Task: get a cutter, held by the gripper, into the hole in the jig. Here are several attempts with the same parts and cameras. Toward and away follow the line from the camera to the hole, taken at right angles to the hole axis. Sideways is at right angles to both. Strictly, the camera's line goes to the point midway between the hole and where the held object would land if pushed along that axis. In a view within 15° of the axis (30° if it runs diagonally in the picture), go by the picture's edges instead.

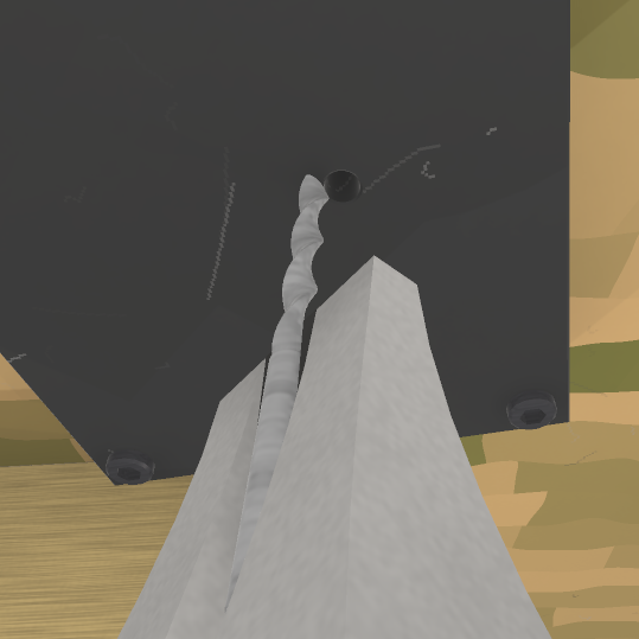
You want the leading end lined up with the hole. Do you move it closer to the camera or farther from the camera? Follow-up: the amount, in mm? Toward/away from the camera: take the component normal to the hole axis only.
0 mm
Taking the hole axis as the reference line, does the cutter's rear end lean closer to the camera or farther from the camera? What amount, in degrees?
closer, 5°
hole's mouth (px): (342, 187)

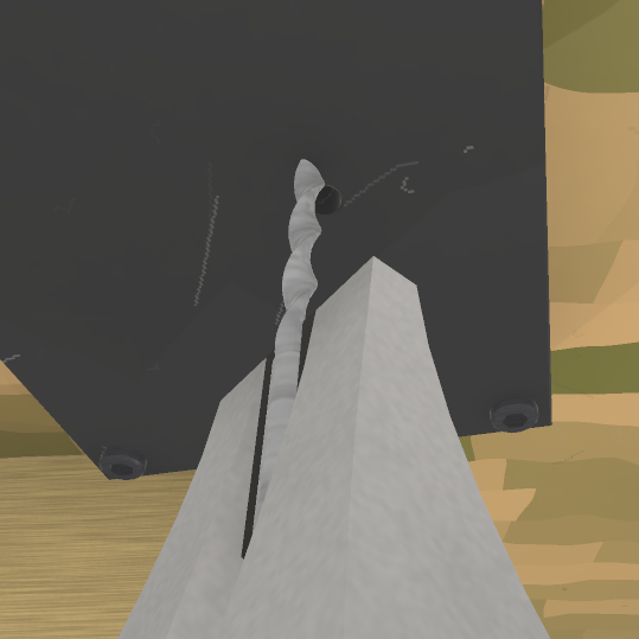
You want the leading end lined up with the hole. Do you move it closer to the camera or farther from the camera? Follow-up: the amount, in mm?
farther, 4 mm
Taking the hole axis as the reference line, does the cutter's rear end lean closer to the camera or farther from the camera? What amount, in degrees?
closer, 2°
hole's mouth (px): (323, 201)

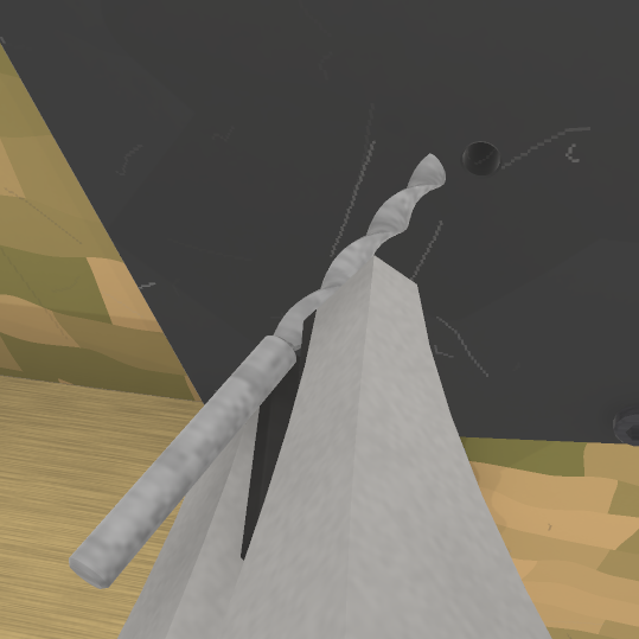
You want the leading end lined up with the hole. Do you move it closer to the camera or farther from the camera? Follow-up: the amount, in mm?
farther, 1 mm
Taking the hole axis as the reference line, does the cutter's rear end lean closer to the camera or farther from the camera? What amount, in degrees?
farther, 4°
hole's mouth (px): (481, 160)

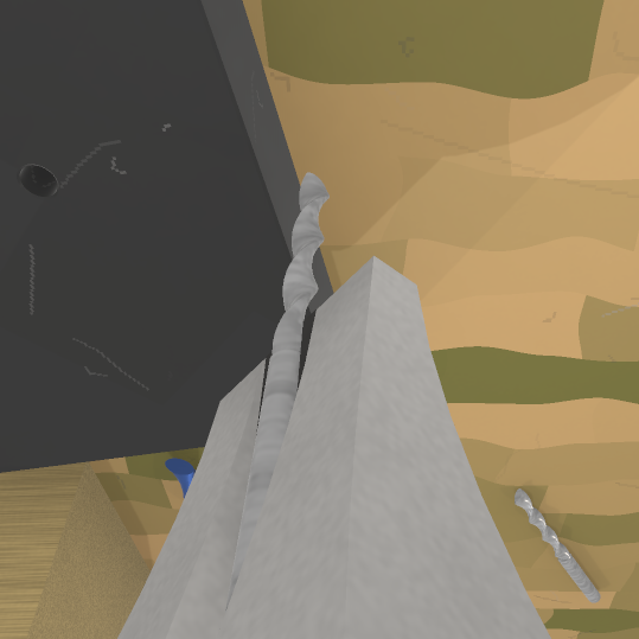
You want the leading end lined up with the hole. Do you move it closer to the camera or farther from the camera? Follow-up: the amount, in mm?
farther, 15 mm
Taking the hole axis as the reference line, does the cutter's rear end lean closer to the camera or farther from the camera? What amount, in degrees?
closer, 1°
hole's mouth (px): (38, 182)
